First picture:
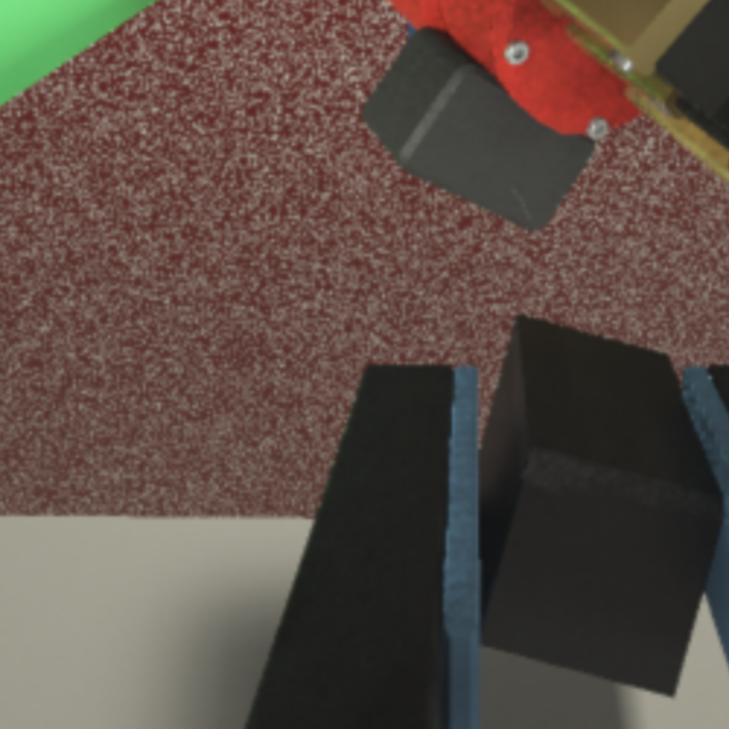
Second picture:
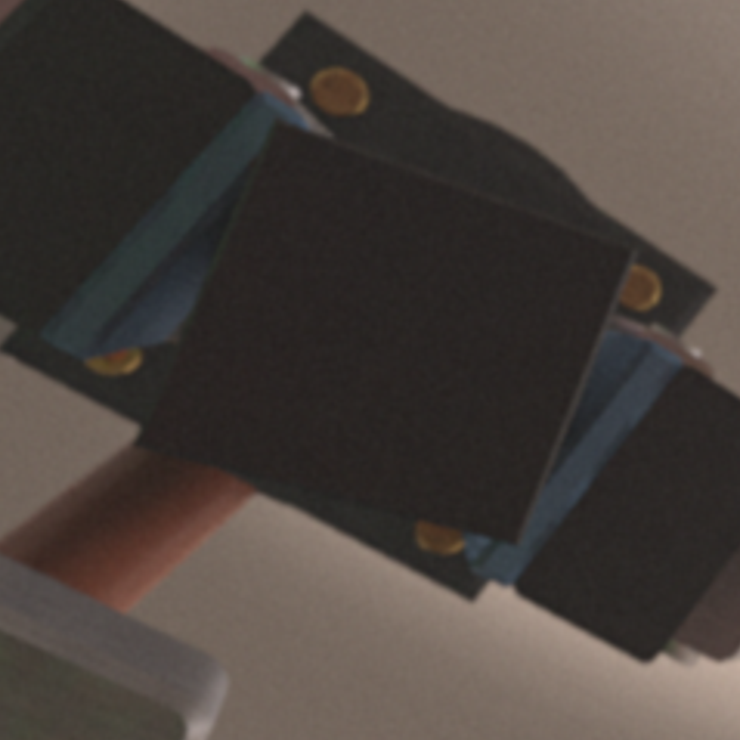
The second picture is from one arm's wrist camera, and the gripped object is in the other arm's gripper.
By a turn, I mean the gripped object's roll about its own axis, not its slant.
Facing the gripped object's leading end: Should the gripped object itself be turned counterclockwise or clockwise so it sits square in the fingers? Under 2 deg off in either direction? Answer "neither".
Clockwise

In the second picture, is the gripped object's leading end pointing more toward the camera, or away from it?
Toward

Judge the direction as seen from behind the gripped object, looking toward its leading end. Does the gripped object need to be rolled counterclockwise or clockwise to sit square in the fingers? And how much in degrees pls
15.3 deg counterclockwise

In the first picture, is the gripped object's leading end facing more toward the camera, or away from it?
Away
